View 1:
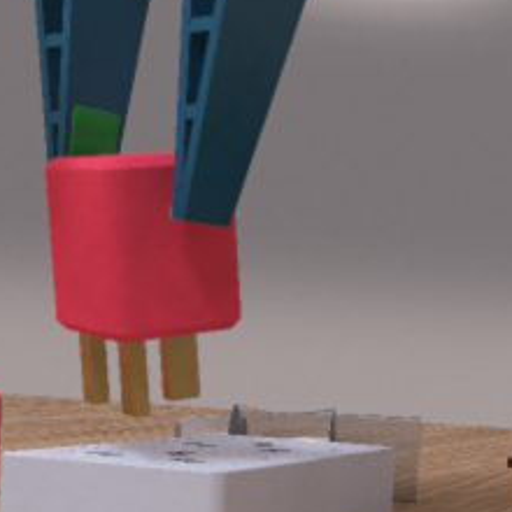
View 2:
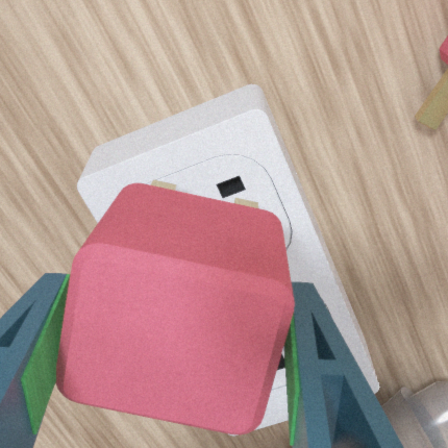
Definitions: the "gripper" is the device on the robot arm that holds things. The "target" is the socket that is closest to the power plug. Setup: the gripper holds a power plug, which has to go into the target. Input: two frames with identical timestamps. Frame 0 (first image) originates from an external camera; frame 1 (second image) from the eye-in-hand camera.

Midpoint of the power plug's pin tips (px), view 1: [153, 403]
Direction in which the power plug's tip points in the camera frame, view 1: [0.04, 0.99, 0.14]
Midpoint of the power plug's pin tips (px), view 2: [197, 230]

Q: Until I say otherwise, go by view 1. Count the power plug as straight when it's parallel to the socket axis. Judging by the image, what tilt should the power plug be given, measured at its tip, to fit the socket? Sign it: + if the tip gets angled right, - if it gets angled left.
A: -7°
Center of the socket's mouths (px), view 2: [208, 226]
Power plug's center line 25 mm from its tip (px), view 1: [146, 299]
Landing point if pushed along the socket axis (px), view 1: [150, 456]

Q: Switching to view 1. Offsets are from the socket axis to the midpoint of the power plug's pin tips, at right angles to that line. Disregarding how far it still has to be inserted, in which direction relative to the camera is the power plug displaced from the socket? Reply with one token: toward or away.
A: toward

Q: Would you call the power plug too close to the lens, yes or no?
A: Yes

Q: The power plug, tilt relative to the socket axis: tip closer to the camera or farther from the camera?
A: Farther

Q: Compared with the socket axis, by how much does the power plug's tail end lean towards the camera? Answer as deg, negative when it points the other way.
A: +8
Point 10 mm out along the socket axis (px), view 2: [208, 245]

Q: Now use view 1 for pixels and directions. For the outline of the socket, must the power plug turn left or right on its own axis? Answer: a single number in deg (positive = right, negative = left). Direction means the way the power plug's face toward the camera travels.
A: +35
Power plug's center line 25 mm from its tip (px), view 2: [188, 269]
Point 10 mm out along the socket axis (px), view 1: [167, 413]
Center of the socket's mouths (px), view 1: [165, 455]
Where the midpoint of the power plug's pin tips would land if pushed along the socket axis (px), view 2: [199, 207]
